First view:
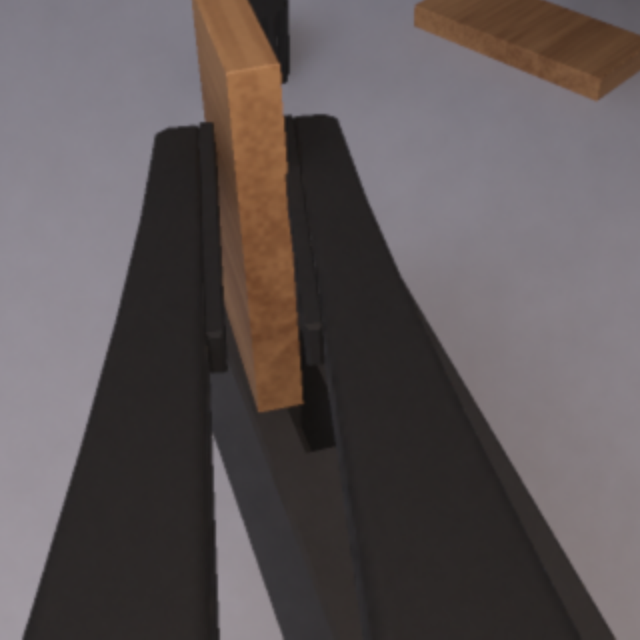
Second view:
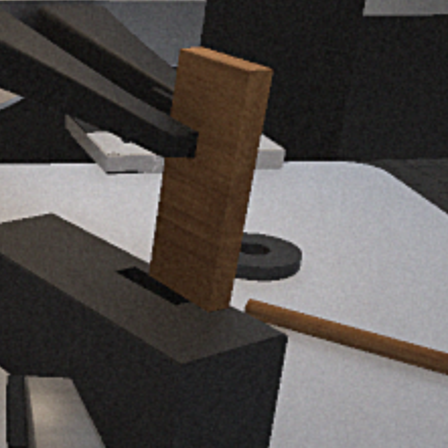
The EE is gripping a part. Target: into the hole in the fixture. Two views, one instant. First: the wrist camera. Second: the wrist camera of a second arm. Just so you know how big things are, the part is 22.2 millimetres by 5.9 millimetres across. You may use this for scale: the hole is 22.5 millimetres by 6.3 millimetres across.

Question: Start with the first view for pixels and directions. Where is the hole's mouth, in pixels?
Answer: (302, 386)
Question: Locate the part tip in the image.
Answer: (261, 352)
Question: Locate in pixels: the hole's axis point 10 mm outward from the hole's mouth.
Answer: (301, 332)
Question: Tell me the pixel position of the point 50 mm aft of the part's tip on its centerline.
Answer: (233, 36)
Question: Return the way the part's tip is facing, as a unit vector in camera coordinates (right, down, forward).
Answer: [0.10, 0.82, 0.57]
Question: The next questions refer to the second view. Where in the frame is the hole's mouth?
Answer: (154, 285)
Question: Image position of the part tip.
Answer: (187, 291)
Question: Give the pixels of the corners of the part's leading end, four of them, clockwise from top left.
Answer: (148, 275), (168, 271), (229, 308), (208, 312)
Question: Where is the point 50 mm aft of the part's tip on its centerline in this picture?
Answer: (223, 67)
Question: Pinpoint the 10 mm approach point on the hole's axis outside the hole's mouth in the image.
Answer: (158, 244)
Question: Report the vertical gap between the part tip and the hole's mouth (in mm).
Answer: 0.5 mm
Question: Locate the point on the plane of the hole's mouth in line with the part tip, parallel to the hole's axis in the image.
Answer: (187, 293)
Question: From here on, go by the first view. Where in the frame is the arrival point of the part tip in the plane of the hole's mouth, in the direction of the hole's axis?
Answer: (262, 355)
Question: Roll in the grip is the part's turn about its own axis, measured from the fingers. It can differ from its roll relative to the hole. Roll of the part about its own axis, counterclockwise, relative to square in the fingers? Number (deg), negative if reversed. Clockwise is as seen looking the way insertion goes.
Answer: +10
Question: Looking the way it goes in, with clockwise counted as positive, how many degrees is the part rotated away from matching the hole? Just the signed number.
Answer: +3
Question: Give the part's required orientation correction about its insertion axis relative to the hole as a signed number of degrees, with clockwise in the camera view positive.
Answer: -3°
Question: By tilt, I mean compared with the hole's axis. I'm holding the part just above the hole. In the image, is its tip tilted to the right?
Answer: Yes
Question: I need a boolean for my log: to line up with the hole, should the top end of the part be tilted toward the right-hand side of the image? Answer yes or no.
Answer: yes
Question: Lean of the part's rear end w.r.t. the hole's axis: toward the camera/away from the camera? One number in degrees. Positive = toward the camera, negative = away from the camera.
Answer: -1
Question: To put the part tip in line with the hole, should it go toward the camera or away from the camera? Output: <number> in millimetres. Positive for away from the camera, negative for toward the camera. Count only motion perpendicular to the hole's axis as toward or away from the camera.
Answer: -6.1
